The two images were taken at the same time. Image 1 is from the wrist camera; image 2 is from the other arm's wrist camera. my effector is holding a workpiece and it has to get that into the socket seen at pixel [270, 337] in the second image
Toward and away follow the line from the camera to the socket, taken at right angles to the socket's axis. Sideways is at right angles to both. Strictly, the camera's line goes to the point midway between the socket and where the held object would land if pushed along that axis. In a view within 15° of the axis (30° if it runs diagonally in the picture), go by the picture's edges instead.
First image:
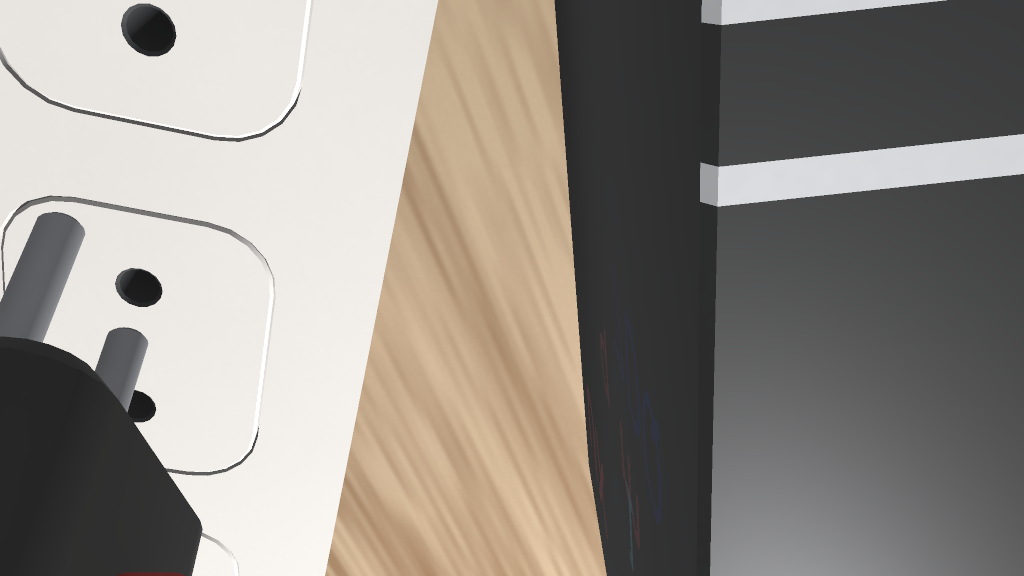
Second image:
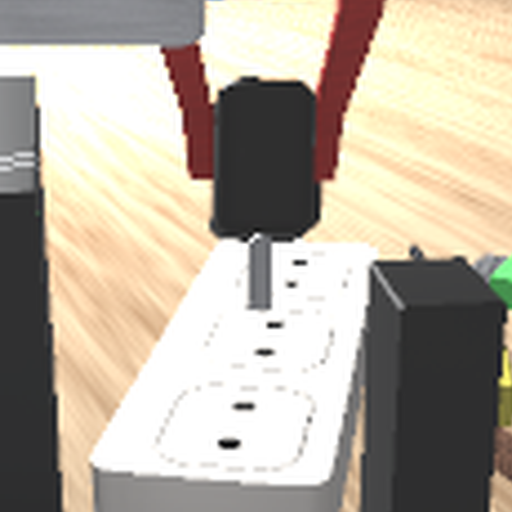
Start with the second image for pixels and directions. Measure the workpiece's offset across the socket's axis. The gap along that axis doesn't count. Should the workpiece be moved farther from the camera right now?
Yes

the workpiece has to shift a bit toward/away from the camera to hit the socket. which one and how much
away, 19.3 mm

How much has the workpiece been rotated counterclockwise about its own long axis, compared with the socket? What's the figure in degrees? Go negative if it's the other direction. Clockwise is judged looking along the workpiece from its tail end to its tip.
14

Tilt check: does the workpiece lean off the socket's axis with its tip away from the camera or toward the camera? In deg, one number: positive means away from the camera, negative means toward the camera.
-22

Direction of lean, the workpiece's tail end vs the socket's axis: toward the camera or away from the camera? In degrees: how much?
Away, 22°

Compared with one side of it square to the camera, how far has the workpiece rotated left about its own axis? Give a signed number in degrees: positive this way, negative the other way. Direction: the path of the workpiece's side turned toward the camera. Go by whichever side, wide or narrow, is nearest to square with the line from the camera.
-5
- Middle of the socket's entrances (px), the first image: [136, 349]
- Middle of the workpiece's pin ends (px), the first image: [98, 284]
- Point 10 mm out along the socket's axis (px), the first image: [110, 397]
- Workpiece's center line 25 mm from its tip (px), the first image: [14, 512]
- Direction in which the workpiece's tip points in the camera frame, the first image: [0.02, -0.80, 0.60]
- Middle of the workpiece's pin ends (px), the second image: [258, 311]
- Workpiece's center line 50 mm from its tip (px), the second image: [262, 110]
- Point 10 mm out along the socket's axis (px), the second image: [270, 302]
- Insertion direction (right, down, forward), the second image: [0.01, 0.94, 0.34]
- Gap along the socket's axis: 15.3 mm
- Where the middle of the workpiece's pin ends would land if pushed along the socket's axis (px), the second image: [258, 367]
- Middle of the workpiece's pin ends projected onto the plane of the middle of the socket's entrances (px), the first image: [143, 217]
